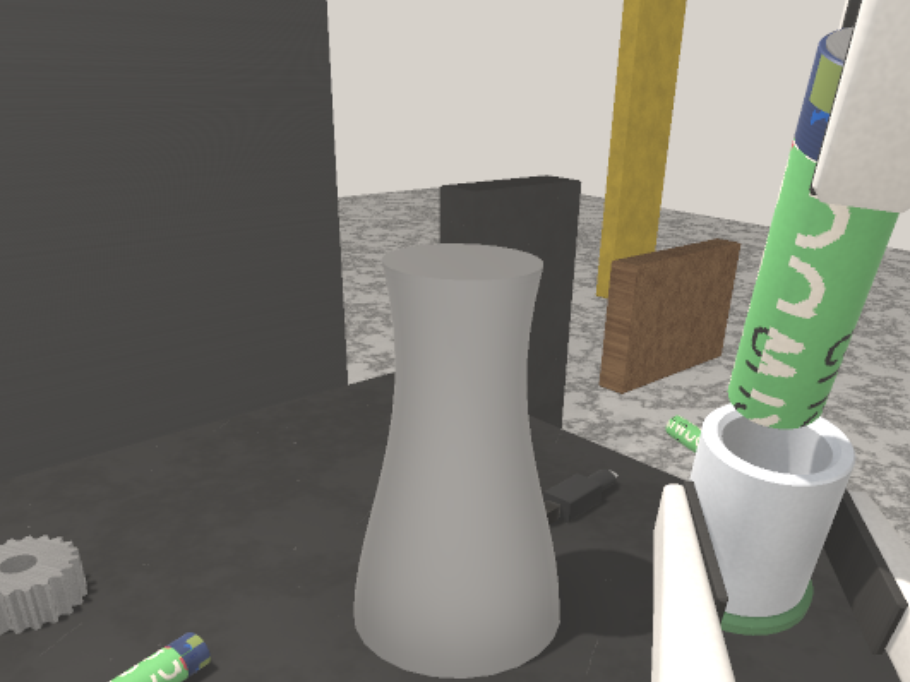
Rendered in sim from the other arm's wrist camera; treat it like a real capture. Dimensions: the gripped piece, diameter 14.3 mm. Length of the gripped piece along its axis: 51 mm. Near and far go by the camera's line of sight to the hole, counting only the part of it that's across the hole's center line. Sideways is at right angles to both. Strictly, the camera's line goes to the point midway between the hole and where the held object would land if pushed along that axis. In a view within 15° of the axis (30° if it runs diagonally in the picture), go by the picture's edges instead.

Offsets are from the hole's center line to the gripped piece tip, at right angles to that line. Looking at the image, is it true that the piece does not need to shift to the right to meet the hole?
No
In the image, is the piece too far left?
Yes
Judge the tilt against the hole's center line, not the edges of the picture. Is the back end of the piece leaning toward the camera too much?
Yes
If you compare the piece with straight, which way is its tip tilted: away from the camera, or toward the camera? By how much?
Away from the camera, 10.7 degrees
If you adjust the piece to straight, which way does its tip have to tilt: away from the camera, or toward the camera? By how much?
Toward the camera, 10.7 degrees
